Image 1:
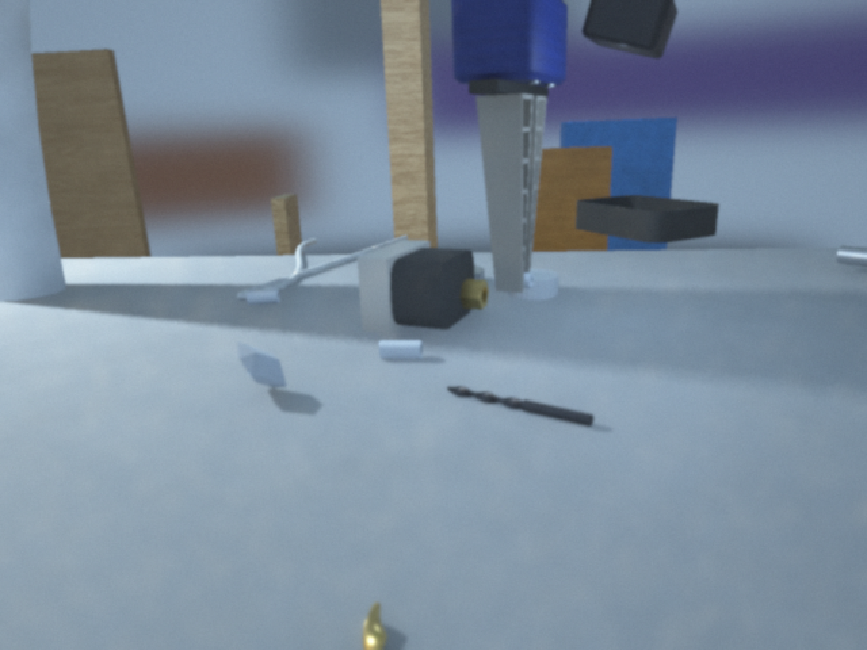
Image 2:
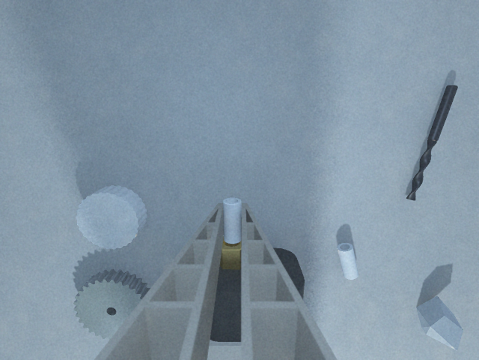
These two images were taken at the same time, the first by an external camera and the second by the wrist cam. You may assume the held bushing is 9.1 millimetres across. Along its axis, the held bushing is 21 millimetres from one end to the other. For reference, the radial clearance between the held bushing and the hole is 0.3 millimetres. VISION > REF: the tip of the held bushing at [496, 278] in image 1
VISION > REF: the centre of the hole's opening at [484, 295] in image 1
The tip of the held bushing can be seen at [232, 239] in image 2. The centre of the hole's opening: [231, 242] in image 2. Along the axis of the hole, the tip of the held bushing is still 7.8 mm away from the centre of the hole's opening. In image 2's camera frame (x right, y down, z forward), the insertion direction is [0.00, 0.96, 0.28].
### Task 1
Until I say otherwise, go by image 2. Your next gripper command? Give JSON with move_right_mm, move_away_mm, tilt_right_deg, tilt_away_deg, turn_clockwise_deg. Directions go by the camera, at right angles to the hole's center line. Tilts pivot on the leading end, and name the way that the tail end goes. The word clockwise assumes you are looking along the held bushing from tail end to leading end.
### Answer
{"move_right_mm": -0.6, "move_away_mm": 10.6, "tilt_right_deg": 0, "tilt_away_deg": 0, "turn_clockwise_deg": 0}
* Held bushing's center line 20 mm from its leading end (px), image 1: [529, 280]
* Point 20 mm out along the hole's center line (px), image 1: [517, 297]
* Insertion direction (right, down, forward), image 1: [-0.91, -0.09, 0.40]
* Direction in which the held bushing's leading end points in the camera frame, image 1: [-0.92, -0.08, 0.39]
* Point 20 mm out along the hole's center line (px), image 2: [231, 208]
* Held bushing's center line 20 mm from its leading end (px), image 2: [232, 202]
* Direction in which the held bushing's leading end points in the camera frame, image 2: [0.00, 0.96, 0.29]
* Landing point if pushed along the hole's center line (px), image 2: [232, 252]
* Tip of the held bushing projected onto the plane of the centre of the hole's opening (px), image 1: [483, 278]

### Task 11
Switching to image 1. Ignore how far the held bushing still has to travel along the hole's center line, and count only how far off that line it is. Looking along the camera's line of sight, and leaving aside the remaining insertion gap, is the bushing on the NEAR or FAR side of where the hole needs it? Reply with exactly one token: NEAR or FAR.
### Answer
NEAR

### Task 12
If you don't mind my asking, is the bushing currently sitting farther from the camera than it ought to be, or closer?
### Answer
closer
